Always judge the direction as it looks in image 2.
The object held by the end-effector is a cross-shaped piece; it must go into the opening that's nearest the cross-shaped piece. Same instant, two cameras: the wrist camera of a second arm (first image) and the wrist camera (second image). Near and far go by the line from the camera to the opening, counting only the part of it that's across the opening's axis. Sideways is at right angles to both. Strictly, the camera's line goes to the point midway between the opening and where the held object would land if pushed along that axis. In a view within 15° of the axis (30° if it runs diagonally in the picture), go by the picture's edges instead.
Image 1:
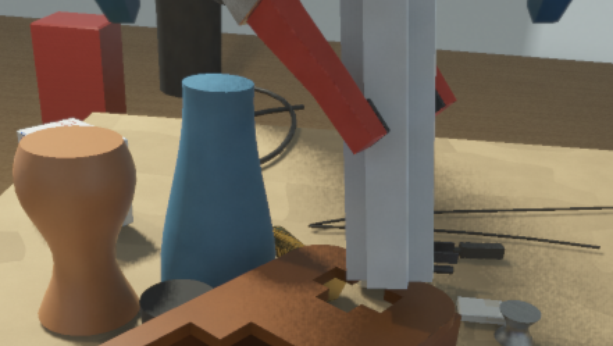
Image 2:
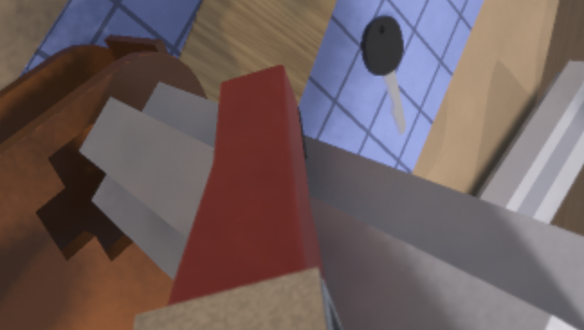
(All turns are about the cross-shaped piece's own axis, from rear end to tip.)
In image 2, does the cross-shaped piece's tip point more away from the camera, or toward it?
away
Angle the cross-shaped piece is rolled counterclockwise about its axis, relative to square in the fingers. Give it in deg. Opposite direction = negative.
30
